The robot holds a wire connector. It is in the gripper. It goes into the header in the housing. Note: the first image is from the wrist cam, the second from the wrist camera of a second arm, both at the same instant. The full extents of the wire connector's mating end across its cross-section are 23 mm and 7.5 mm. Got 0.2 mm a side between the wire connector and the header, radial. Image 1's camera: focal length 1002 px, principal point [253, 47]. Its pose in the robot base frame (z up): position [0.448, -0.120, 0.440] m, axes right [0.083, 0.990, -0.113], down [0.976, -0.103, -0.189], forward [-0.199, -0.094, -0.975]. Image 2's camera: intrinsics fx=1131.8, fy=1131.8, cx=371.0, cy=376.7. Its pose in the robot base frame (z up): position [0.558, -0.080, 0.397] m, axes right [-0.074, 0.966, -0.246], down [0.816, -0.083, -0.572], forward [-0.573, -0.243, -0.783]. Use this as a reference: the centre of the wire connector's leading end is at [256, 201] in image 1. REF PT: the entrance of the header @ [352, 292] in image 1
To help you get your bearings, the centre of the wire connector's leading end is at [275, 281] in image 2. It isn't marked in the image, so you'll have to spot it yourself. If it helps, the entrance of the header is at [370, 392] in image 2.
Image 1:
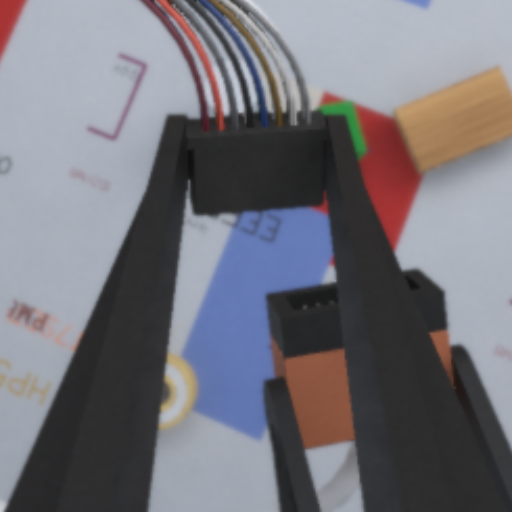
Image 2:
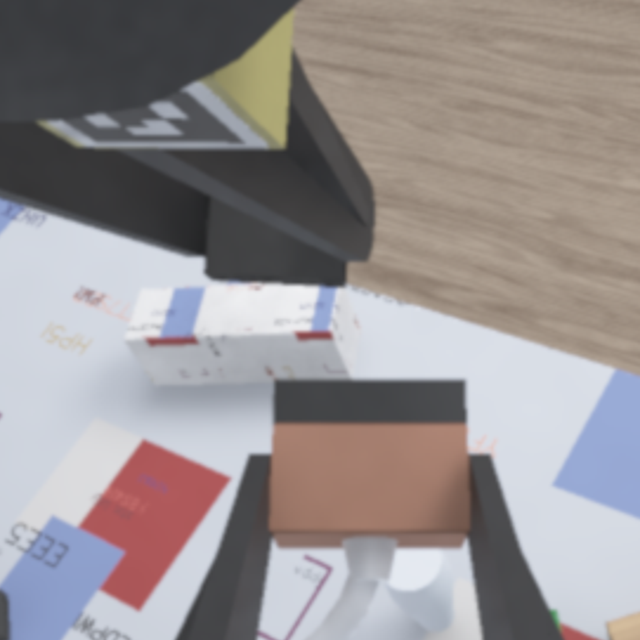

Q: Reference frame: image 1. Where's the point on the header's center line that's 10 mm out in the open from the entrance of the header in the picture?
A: [346, 238]
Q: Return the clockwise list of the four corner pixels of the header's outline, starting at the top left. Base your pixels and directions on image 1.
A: [284, 296], [407, 275], [422, 288], [294, 310]
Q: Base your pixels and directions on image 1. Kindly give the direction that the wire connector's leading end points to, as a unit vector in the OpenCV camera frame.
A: [0.00, 0.94, 0.34]
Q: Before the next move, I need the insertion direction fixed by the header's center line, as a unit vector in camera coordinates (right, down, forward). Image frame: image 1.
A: [0.11, 0.99, 0.09]
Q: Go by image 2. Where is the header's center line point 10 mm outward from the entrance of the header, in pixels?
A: [370, 334]
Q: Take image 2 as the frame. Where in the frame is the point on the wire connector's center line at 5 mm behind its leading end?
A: [277, 251]
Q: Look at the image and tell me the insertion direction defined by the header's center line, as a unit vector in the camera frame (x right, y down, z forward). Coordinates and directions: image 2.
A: [0.00, 0.95, -0.32]
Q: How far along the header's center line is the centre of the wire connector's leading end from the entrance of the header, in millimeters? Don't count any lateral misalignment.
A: 19.2 mm
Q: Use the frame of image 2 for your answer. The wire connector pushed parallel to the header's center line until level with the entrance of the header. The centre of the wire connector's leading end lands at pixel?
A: [272, 392]
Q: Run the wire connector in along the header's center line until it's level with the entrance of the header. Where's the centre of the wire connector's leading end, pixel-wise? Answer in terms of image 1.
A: [268, 307]
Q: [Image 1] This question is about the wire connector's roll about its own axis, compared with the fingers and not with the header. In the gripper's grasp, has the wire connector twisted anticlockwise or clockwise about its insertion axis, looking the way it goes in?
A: Anticlockwise
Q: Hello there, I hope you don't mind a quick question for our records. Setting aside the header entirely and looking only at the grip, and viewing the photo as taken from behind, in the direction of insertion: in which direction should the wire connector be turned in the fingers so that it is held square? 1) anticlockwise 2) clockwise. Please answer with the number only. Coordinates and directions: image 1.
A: 2
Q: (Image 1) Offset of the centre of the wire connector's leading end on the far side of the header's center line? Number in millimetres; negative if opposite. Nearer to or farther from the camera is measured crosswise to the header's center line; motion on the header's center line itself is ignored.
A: -3.2
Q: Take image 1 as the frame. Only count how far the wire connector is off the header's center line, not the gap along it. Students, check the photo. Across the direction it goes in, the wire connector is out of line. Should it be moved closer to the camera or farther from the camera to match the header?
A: Farther
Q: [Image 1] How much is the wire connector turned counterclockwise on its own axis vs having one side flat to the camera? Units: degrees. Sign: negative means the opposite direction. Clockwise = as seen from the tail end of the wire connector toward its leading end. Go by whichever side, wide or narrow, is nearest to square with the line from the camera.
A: 9
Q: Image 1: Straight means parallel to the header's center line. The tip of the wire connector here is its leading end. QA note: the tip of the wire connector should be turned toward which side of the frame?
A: Right
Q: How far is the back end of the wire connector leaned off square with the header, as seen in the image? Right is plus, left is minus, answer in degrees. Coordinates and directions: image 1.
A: 6°
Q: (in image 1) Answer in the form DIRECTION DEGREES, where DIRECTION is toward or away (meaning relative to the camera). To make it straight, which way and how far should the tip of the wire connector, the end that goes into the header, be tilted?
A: toward 14
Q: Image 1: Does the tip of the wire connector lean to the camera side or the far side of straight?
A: It leans to the far side, by 14°.
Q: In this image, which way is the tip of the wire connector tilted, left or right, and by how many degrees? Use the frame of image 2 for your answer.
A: Left, 3 degrees
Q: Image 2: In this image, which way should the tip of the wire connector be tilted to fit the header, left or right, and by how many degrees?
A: Right, 3 degrees
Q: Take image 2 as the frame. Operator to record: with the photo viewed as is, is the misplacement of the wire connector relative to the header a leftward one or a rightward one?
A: Leftward
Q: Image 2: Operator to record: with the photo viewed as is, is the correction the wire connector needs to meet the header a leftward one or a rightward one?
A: Rightward
